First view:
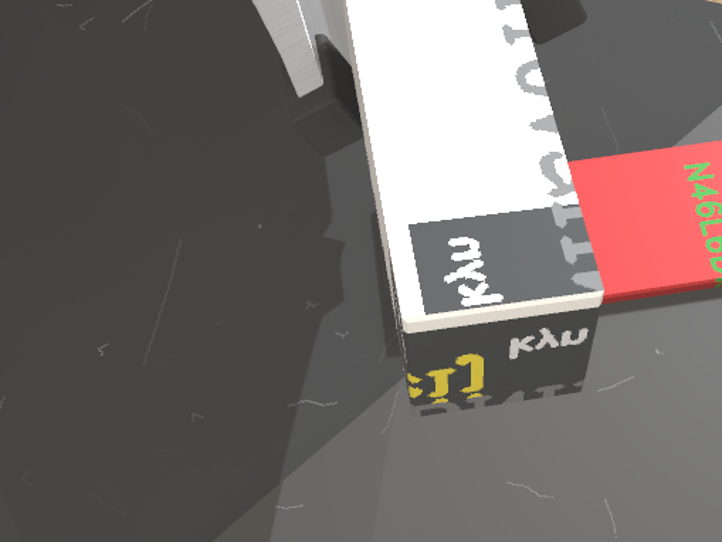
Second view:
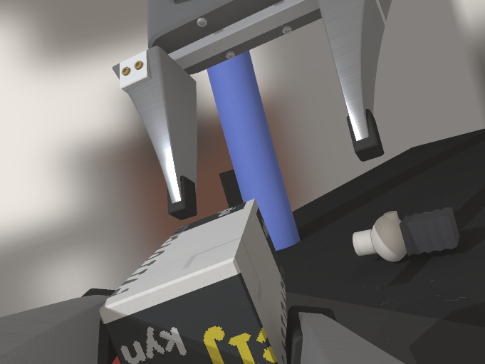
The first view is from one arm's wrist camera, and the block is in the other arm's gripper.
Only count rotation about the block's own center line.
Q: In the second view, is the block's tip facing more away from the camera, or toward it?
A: away
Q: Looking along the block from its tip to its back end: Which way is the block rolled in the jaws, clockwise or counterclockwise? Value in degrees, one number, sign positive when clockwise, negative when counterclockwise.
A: 26
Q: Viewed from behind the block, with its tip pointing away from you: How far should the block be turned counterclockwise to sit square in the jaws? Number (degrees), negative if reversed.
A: -26
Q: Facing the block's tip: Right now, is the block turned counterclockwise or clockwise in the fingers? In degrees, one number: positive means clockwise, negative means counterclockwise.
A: 26
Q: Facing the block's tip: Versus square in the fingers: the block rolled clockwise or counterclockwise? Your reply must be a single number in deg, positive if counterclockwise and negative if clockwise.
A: -26
